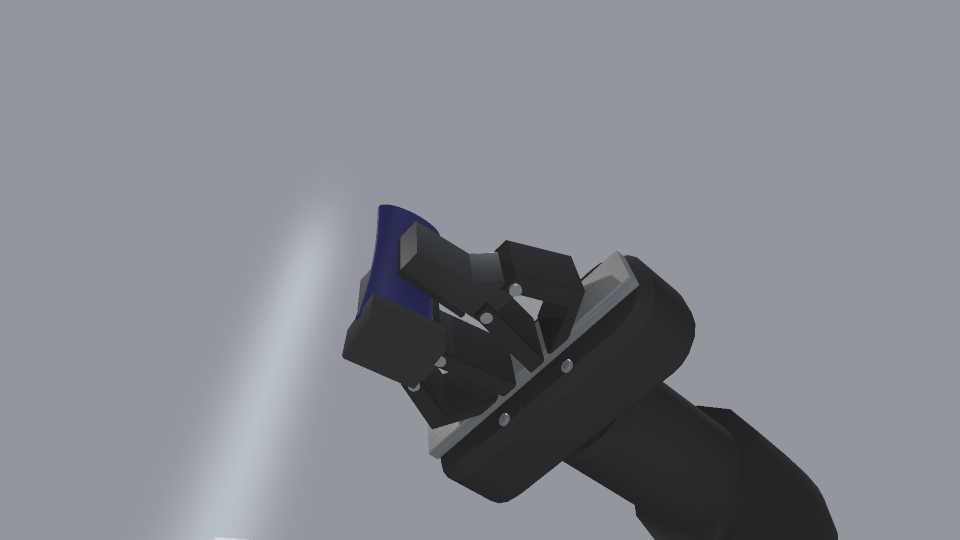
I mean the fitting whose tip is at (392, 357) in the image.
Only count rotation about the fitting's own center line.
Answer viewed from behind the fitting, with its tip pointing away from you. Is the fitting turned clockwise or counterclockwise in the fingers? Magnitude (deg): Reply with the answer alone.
clockwise, 9 degrees

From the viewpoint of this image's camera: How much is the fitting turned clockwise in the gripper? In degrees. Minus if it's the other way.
-9

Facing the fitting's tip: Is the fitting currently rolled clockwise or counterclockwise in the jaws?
counterclockwise

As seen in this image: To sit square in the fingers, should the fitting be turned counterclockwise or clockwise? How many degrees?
clockwise, 9 degrees
